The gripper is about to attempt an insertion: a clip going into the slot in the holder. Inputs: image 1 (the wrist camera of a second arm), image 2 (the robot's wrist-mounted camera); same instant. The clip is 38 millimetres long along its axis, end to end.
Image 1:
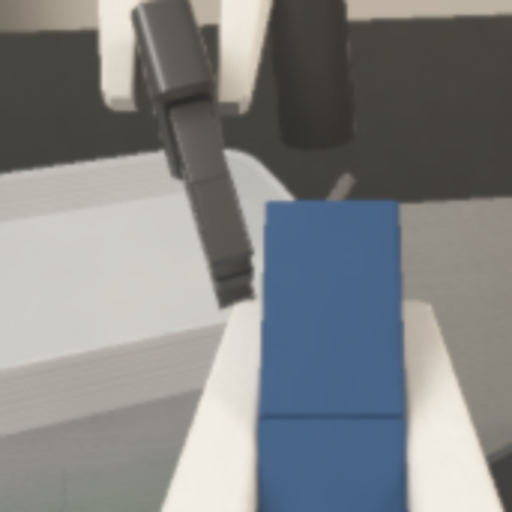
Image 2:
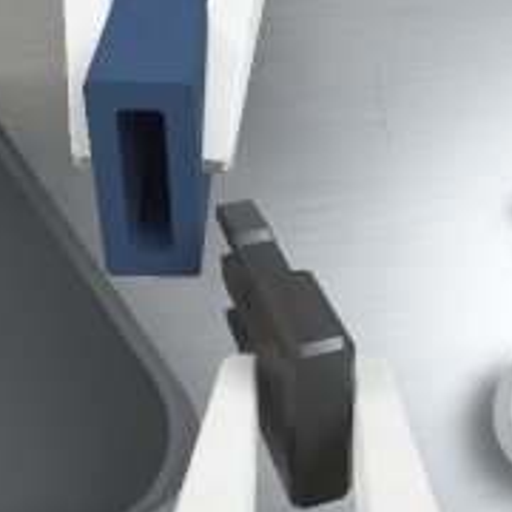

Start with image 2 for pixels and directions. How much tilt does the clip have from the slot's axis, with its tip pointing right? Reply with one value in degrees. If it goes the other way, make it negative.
-17
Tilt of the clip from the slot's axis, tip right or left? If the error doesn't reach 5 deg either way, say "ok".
Left
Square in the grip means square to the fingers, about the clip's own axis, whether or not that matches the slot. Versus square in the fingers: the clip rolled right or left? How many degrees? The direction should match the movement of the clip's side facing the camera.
Left, 1 deg
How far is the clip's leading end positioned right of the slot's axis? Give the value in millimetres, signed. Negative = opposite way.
15
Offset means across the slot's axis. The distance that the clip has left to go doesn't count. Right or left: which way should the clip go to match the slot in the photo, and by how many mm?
Left, 15 mm
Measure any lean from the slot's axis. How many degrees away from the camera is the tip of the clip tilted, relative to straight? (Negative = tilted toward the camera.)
6°
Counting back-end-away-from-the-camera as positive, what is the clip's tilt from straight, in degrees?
-6 degrees
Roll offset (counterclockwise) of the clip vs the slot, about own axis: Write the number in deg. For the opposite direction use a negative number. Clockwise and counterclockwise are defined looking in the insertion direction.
3
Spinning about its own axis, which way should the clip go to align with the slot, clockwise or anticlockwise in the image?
It should go clockwise.
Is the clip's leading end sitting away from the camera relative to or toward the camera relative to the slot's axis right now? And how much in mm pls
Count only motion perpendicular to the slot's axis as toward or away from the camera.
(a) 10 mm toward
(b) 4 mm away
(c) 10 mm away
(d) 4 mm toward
c
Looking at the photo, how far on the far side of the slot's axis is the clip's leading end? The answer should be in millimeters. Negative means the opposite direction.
10
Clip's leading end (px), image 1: [235, 282]
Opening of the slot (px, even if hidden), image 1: [332, 257]
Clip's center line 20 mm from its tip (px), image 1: [197, 153]
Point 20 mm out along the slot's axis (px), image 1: [332, 116]
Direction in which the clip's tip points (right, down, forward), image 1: [0.30, 0.90, -0.32]
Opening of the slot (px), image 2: [146, 187]
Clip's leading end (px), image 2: [238, 262]
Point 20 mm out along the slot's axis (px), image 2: [128, 274]
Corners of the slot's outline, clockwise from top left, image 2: [115, 108], [164, 110], [174, 256], [130, 255]
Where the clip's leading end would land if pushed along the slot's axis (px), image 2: [239, 257]
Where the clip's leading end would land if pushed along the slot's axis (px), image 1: [234, 291]
